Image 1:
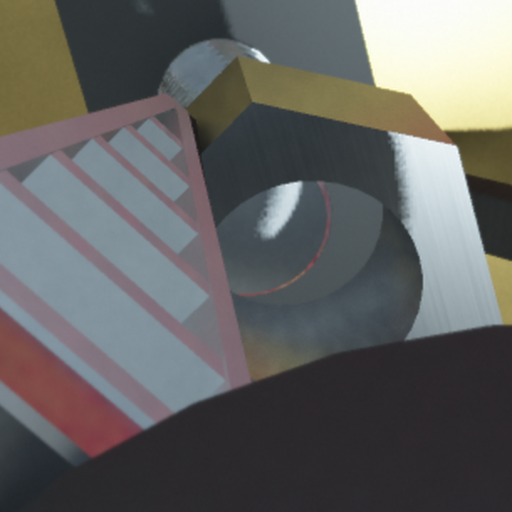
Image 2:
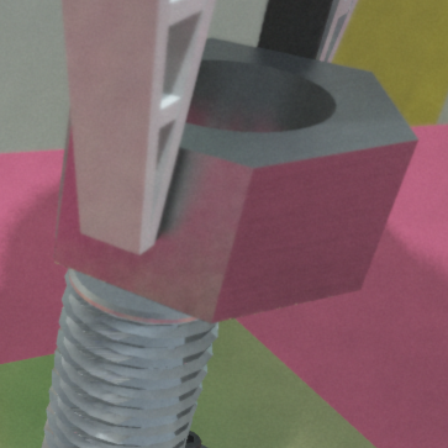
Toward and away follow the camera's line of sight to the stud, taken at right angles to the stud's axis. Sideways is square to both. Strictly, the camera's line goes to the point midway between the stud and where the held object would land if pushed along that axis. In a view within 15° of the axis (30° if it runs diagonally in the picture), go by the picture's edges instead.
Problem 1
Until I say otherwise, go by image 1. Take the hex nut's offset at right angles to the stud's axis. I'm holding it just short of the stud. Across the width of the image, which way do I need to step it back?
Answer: To the left.

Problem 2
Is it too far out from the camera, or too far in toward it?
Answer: Too far in toward the camera, 2.9 mm.
